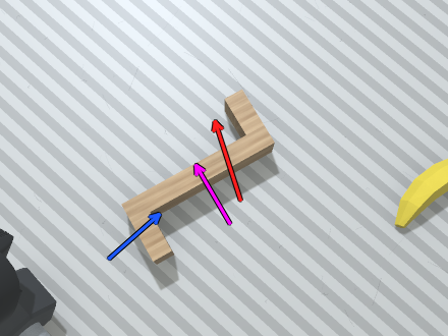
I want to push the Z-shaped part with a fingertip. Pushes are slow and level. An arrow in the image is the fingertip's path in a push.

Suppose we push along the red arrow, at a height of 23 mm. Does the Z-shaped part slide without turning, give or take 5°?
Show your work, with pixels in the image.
The push goes from [240, 199] to [215, 121].
In the image, it goes mostly up.
The center of mass is at [199, 177].
The push's line passes right of the center of mass.
Pushing up, right of the center of mass, turns it counterclockwise.
Answer: No
